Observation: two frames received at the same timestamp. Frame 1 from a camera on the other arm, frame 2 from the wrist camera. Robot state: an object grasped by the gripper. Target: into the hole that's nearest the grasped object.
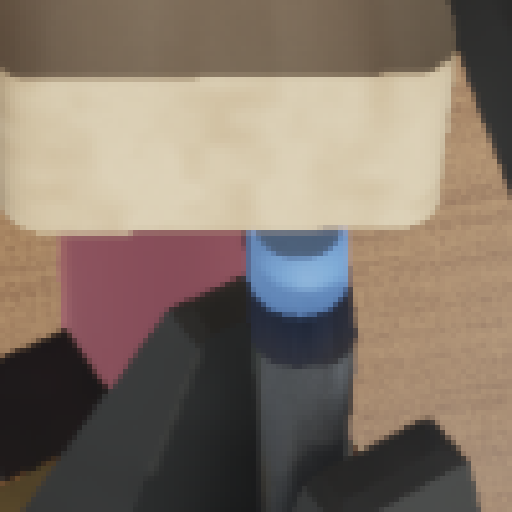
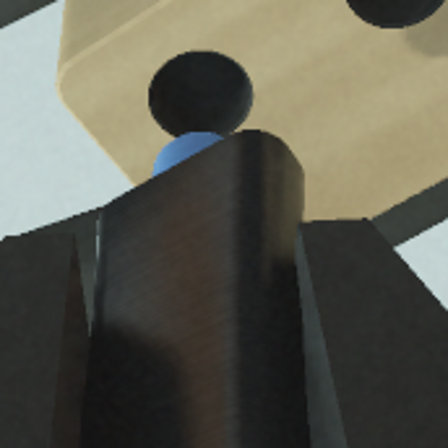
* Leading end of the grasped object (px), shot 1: (298, 226)
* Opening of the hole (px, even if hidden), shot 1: (293, 115)
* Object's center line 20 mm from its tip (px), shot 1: (299, 389)
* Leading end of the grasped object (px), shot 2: (201, 165)
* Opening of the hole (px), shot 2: (200, 97)
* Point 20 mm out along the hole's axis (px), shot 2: (210, 218)
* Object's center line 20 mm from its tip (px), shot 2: (195, 312)
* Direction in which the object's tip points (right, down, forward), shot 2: [0.02, -0.64, 0.77]
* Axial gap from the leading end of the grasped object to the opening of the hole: 12.9 mm
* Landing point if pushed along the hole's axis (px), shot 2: (195, 91)
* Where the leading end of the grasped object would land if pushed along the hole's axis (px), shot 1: (303, 115)

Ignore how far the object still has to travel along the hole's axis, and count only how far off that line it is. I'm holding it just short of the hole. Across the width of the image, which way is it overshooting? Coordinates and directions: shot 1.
To the right.

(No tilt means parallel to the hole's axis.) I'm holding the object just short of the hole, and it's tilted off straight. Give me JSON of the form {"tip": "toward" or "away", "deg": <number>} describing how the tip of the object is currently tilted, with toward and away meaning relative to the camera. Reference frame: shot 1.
{"tip": "away", "deg": 3}

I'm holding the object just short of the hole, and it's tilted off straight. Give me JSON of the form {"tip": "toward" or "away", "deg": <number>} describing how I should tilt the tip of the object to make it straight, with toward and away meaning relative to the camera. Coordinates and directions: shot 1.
{"tip": "toward", "deg": 3}

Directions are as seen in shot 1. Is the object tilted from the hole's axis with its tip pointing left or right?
Left

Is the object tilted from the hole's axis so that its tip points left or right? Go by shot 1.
Left
